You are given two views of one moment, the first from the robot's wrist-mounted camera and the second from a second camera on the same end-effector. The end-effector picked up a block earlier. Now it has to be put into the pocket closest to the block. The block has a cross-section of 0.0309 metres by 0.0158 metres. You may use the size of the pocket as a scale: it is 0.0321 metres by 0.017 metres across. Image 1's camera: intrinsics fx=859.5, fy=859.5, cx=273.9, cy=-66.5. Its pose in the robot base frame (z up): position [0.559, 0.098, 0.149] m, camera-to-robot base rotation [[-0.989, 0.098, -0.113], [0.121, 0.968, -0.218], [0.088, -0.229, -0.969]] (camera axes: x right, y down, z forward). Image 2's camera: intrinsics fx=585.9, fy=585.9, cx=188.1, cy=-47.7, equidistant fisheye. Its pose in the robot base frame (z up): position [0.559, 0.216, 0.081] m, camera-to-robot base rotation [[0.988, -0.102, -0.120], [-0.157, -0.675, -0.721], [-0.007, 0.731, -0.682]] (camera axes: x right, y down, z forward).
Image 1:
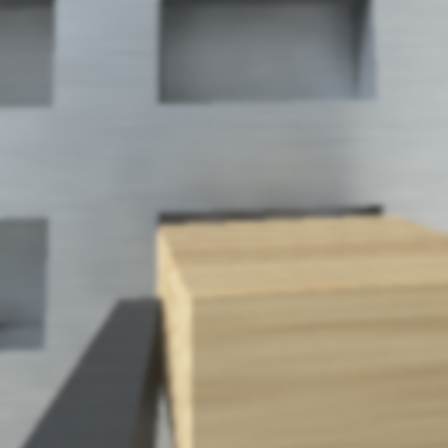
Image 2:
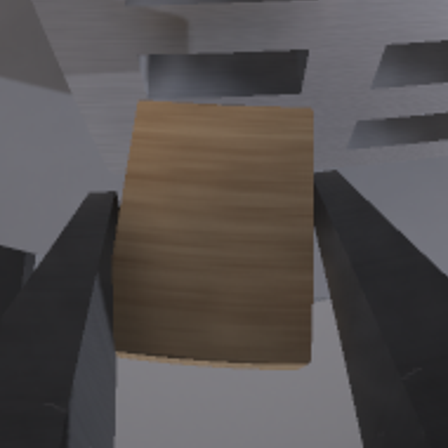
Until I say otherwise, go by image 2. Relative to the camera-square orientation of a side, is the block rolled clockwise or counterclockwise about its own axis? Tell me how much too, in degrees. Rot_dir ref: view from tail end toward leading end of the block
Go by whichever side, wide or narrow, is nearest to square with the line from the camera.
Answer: 2.3 deg counterclockwise

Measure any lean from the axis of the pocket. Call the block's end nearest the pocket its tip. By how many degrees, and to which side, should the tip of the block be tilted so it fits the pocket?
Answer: 5.1° to the left

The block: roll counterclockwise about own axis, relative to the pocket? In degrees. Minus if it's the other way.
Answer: 0.0

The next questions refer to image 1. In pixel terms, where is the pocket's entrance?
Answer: [273, 272]

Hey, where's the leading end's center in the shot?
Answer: [280, 285]

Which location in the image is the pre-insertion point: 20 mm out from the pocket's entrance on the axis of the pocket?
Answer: [288, 299]

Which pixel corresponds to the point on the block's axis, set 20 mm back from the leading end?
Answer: [315, 319]

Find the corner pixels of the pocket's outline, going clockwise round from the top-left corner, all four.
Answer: [157, 212], [383, 205], [390, 333], [156, 344]

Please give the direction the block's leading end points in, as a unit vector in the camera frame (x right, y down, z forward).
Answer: [-0.18, 0.21, 0.96]

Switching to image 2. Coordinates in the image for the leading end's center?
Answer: [225, 123]

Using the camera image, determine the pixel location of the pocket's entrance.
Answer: [223, 76]

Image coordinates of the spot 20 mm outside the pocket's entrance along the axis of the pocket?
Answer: [226, 170]

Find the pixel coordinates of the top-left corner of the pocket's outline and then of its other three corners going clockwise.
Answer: [136, 55], [309, 49], [300, 93], [147, 98]

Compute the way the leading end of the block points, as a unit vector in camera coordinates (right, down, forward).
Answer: [0.10, -0.72, 0.69]

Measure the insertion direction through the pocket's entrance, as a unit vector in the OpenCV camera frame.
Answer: [0.01, -0.73, 0.68]

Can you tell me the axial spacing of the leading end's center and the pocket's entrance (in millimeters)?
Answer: 10.5

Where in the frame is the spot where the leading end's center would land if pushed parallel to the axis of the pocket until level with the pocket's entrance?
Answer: [223, 76]

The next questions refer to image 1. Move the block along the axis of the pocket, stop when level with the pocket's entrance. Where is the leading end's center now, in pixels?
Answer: [273, 272]

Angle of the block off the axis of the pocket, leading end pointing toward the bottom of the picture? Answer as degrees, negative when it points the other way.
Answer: -0.9

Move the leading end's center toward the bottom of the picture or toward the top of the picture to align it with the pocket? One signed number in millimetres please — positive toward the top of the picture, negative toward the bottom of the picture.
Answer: 0.0
